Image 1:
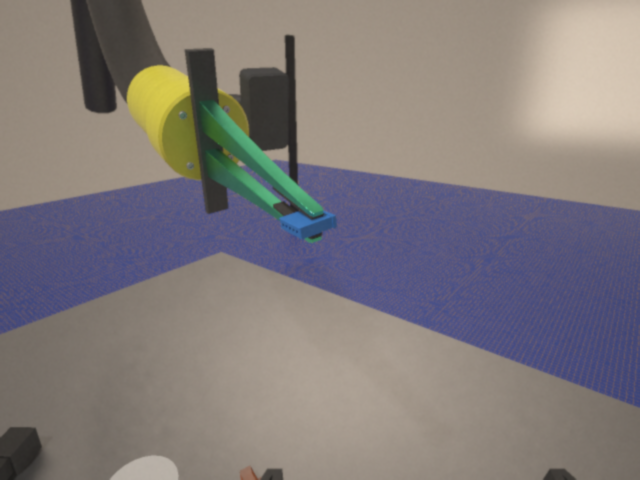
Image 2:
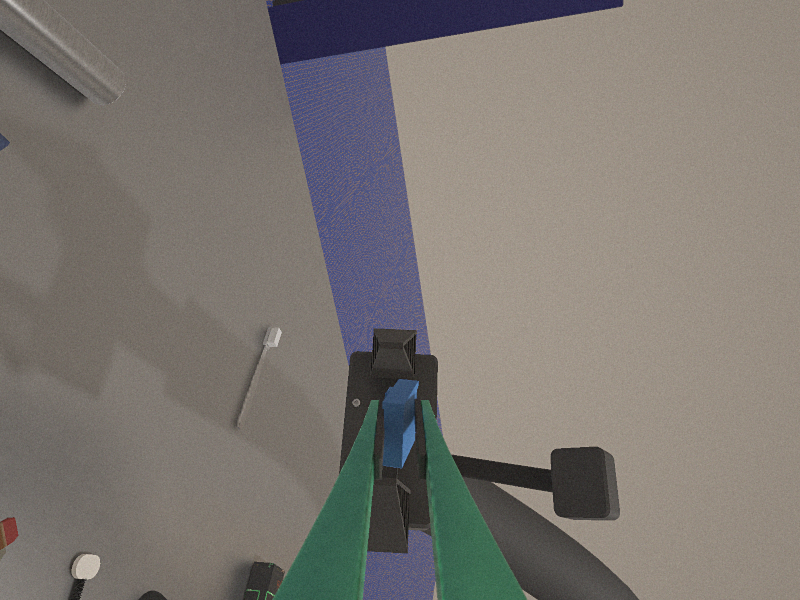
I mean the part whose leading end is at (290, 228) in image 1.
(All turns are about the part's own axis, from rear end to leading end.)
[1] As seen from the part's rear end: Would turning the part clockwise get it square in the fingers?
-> no
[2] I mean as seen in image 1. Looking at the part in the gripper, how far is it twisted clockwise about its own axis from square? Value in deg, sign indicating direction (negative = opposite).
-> -13
